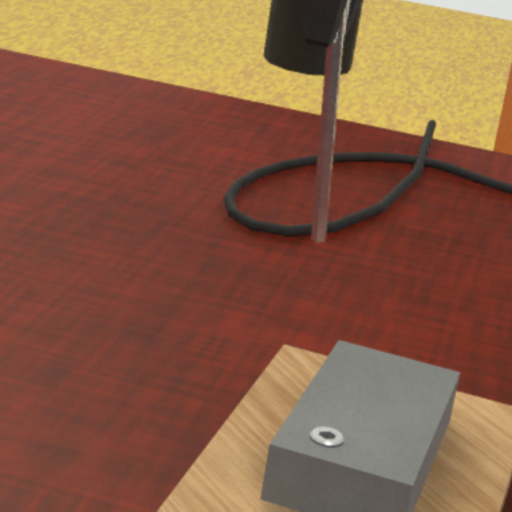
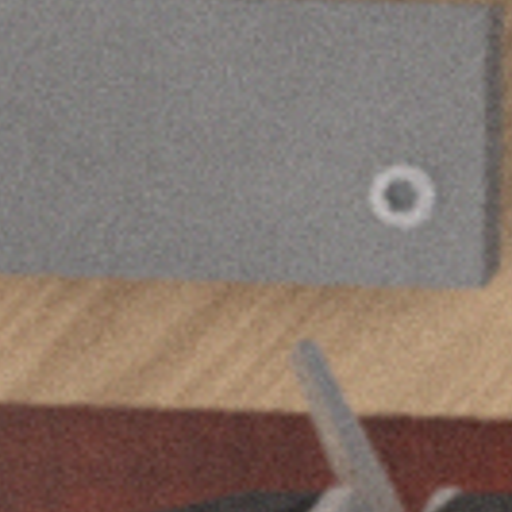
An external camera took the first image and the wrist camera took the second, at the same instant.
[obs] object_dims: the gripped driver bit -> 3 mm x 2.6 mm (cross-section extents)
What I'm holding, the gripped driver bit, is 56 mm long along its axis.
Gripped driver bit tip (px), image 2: (306, 355)
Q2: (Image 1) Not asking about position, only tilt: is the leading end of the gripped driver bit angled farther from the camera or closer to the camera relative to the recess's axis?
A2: Farther
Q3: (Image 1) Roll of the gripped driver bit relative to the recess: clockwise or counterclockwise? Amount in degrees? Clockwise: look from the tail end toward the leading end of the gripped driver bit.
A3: Hard to tell from this view: probably between 3° clockwise and 28° counterclockwise. I'd look again from closer, or from another side.
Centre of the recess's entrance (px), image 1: (327, 434)
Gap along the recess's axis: 4.18 cm
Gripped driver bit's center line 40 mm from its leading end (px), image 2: (362, 478)
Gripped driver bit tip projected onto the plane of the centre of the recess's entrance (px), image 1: (286, 423)
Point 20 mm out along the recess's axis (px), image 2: (360, 219)
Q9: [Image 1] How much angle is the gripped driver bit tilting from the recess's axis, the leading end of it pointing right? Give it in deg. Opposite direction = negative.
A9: 4
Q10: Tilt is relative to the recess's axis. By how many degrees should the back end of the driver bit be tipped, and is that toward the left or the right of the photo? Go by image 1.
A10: 4°, toward the right.
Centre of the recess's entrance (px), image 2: (400, 196)
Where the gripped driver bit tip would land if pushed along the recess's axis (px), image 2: (401, 278)
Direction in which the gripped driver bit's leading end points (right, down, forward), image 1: [-0.04, 0.80, 0.60]
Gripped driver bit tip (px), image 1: (318, 238)
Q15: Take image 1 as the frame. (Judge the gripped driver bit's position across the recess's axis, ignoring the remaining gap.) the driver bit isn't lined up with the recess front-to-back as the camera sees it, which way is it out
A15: back, away from the camera
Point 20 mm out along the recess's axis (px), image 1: (343, 348)
